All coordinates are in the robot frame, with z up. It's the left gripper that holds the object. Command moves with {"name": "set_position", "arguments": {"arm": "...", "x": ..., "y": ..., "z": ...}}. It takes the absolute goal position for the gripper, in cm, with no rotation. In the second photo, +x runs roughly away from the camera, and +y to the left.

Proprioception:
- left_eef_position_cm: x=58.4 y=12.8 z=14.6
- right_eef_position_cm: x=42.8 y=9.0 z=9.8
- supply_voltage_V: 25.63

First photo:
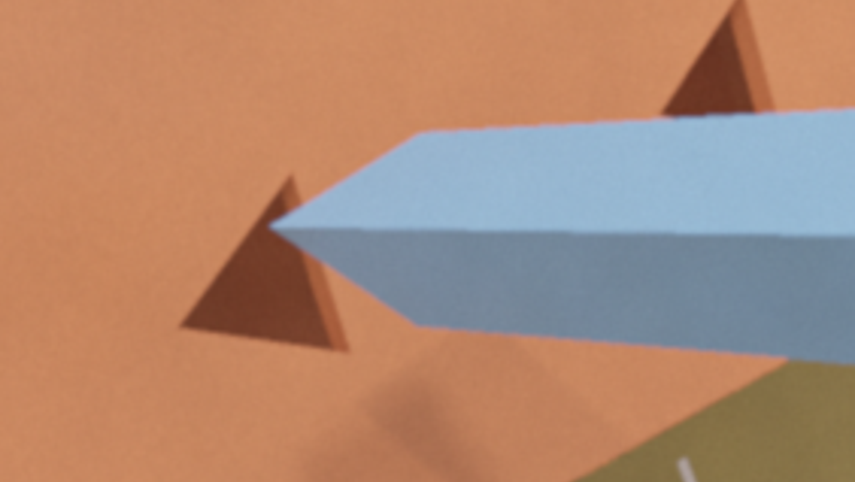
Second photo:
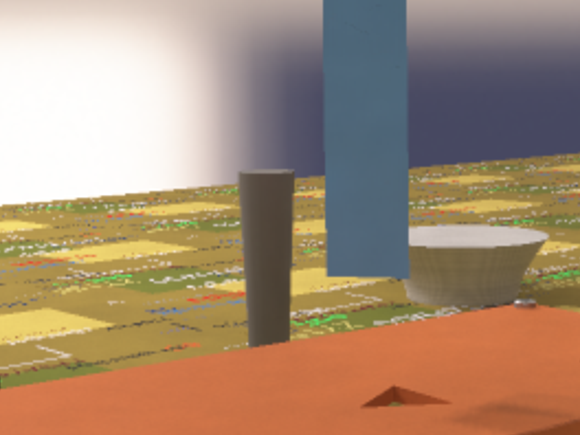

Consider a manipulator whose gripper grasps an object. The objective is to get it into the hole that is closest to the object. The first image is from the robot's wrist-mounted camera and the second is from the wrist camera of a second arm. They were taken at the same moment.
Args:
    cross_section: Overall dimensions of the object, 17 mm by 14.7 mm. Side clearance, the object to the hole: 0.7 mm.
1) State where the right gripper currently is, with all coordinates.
x=42.8 y=9.0 z=9.8
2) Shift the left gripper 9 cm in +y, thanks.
{"name": "set_position", "arguments": {"arm": "left", "x": 58.4, "y": 21.8, "z": 14.6}}
